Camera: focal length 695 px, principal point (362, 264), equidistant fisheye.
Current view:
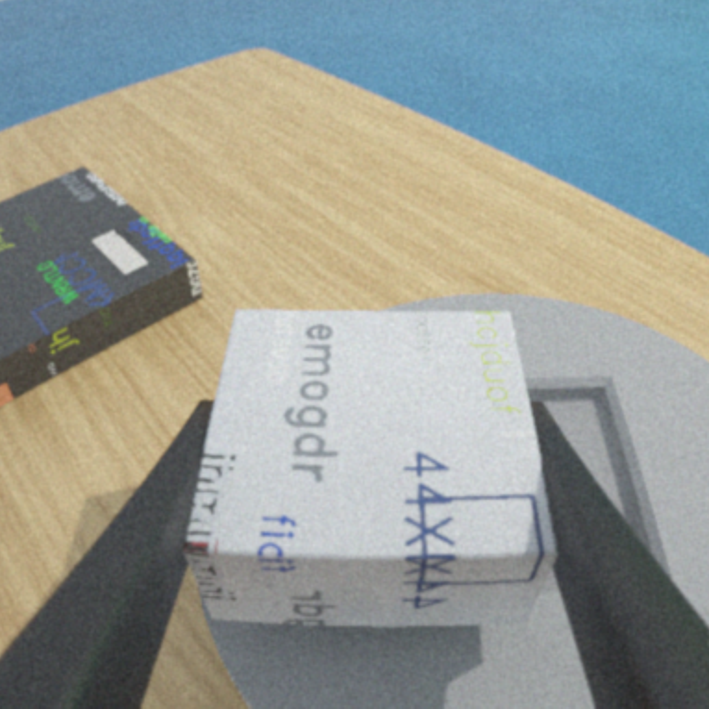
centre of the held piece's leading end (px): (371, 499)
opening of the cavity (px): (514, 475)
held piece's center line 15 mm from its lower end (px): (371, 453)
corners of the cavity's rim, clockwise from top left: (386, 384), (606, 381), (662, 575), (387, 591)
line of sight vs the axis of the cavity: 37°
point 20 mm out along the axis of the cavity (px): (529, 415)
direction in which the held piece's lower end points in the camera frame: [0.00, 0.80, 0.60]
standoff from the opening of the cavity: 8.7 mm
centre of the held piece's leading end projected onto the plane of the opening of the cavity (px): (370, 523)

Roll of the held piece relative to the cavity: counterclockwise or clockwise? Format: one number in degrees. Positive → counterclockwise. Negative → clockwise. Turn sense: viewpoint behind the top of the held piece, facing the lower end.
0

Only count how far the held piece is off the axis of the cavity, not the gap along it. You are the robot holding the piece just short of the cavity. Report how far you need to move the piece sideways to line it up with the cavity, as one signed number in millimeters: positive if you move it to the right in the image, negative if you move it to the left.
+28.3 mm

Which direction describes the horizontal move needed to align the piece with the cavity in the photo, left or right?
Right

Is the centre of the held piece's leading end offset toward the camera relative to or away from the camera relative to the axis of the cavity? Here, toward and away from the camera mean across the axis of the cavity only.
toward

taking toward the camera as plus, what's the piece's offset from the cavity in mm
+17.3 mm
